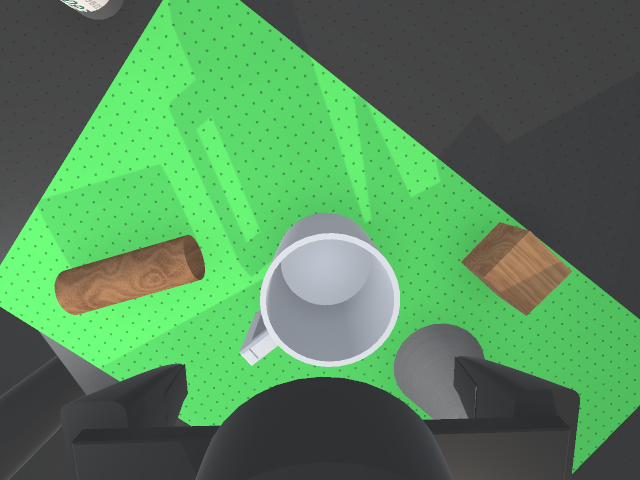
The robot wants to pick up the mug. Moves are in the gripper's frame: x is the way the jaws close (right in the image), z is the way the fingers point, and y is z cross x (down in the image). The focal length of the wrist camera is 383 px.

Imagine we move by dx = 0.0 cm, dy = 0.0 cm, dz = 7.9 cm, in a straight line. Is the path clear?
Yes

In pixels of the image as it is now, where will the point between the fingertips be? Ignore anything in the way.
[318, 305]

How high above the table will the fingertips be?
9.0 cm

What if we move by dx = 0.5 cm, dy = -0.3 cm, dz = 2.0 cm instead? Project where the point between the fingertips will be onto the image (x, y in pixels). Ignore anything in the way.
[331, 346]

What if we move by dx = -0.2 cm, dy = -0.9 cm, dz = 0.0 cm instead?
[315, 355]

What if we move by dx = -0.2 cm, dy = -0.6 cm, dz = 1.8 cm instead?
[315, 341]

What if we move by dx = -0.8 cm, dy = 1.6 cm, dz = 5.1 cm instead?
[305, 352]

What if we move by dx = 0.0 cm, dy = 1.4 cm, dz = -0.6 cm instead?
[321, 416]

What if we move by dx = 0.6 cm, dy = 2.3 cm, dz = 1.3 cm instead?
[335, 406]

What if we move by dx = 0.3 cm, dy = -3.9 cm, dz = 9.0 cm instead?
[322, 239]
